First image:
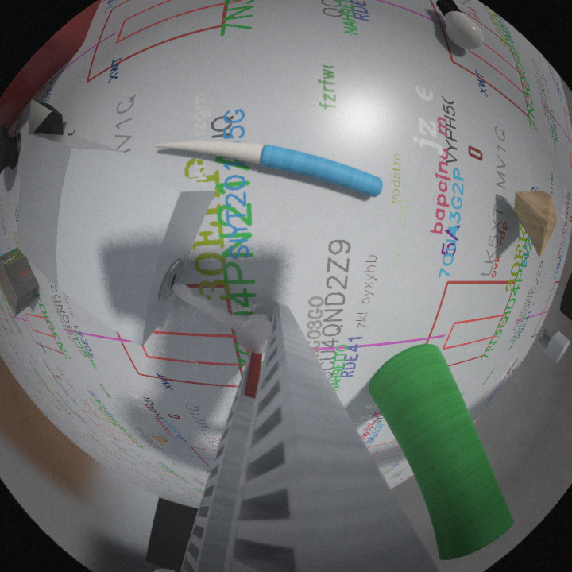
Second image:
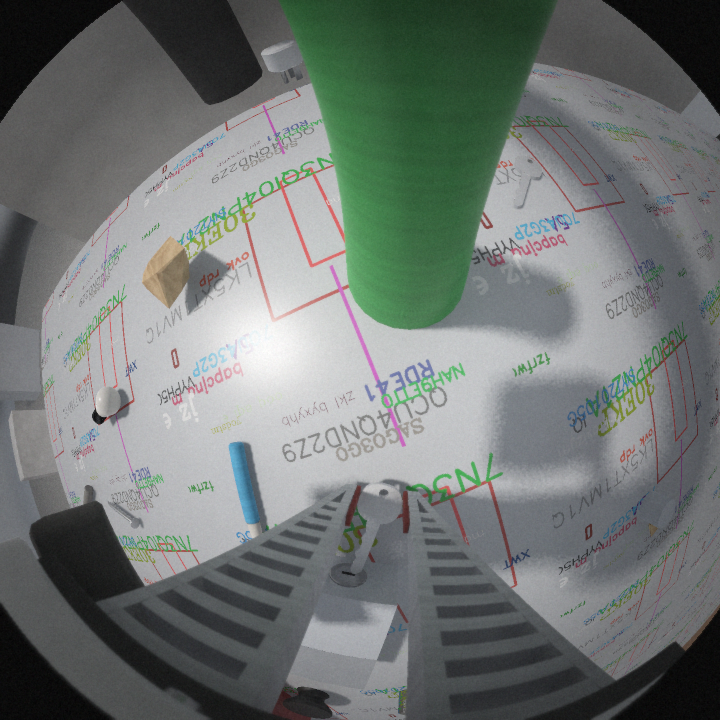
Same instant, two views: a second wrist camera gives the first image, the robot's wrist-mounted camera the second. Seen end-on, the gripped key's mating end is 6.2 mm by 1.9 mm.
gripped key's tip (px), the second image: (353,572)
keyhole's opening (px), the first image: (173,281)
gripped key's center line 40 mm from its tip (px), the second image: (379,504)
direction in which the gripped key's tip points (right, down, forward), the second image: [-0.29, 0.95, -0.10]
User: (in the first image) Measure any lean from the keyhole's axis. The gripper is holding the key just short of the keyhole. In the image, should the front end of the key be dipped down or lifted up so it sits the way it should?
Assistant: down
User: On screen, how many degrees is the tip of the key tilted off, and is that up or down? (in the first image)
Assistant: 4°, up
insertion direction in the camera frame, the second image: [-0.14, 0.99, -0.05]
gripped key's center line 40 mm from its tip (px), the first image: (258,334)
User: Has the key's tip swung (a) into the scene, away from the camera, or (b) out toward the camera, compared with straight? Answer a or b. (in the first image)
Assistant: b
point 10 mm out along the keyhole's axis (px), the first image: (195,292)
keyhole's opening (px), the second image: (348,573)
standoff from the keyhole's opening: 0.3 mm
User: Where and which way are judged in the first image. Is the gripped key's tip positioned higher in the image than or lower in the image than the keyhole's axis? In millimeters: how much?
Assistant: lower, 1.2 mm
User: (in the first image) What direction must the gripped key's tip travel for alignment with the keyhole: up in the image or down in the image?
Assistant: up
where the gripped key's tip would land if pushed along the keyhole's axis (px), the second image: (353,573)
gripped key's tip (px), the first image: (173,284)
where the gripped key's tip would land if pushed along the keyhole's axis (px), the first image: (173,284)
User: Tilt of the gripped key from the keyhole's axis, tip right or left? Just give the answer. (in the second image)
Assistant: left
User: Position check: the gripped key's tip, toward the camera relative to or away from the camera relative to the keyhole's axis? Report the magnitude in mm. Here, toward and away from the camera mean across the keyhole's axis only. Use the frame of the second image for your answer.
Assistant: away, 1.0 mm
